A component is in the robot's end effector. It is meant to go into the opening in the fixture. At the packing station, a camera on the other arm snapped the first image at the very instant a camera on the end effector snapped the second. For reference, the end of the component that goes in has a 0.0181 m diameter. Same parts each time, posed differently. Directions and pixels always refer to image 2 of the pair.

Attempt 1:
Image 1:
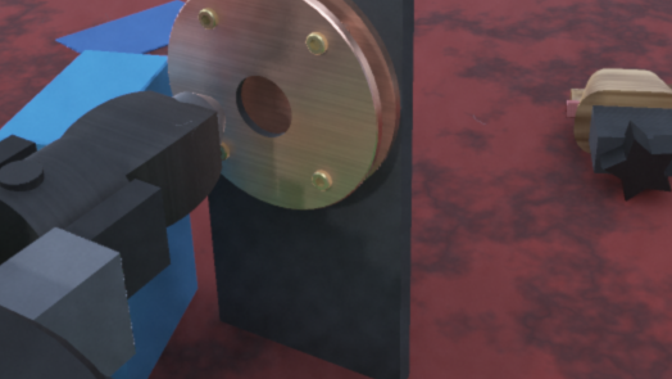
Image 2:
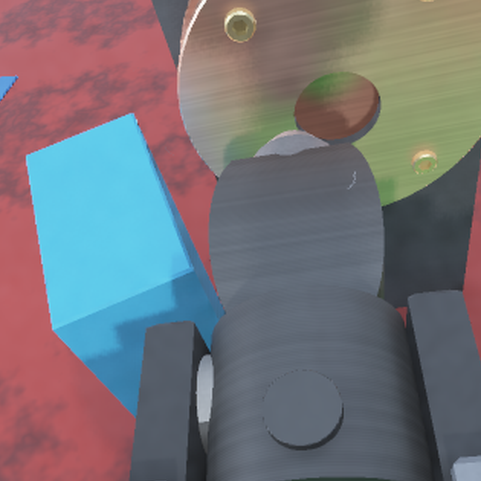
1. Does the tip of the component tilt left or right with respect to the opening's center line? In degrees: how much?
1° right
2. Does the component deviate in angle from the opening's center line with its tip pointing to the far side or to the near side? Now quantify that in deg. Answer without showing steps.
2° to the near side

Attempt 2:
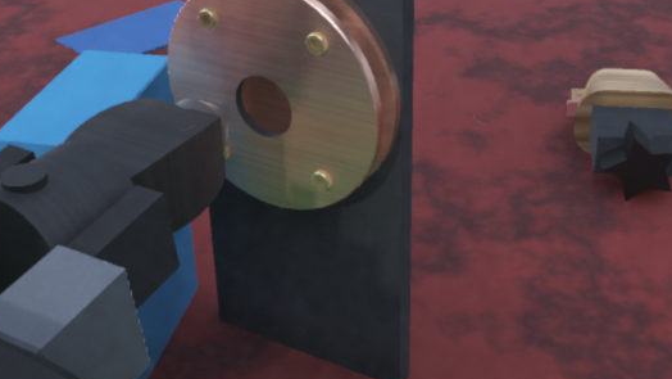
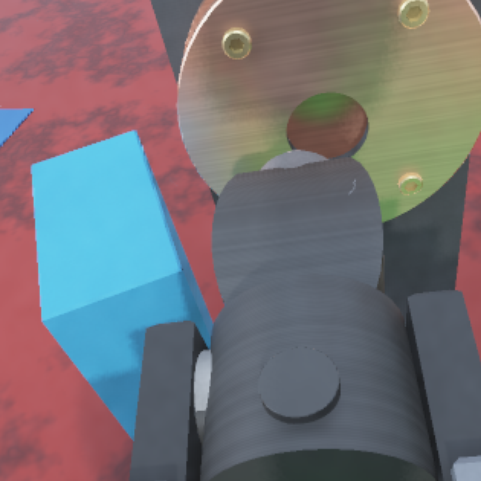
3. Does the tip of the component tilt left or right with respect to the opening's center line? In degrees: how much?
0°
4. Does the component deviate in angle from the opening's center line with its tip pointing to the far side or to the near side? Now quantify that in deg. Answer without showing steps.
0°

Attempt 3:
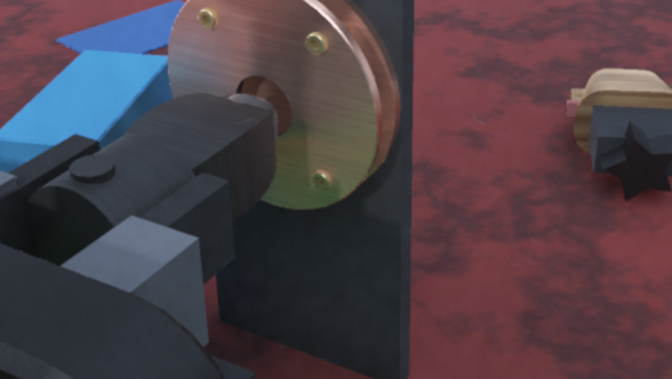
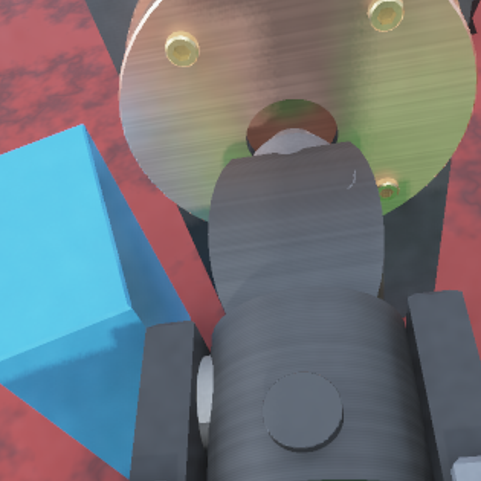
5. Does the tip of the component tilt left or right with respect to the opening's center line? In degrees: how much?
0°
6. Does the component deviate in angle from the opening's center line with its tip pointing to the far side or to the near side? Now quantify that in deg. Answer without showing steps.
0°

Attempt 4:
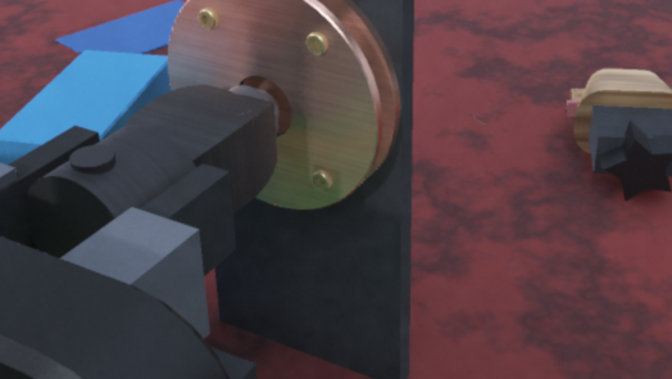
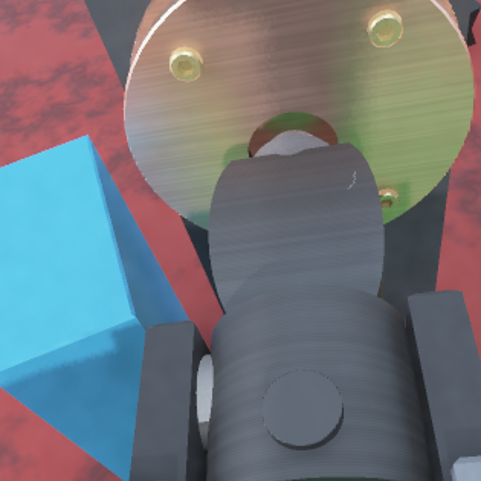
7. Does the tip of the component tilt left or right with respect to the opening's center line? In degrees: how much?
0°
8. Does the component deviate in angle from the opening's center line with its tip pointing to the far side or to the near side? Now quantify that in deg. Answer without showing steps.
0°

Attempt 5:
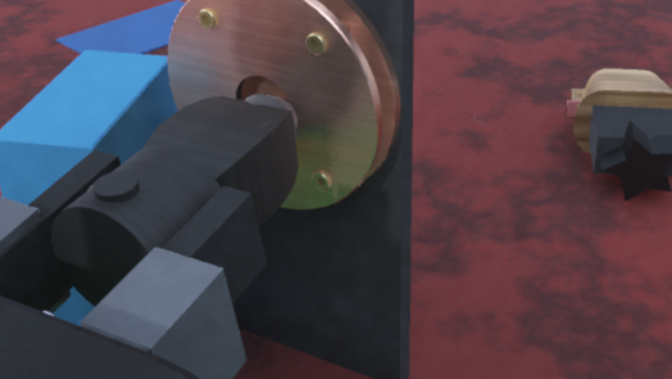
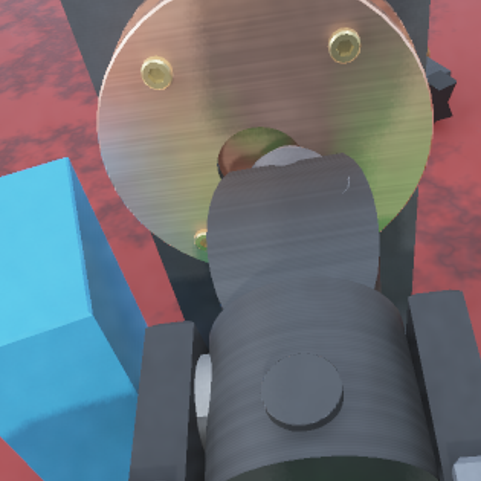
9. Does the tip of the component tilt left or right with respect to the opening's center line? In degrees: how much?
2° left
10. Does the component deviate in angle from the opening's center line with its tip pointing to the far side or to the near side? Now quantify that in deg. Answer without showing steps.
3° to the near side
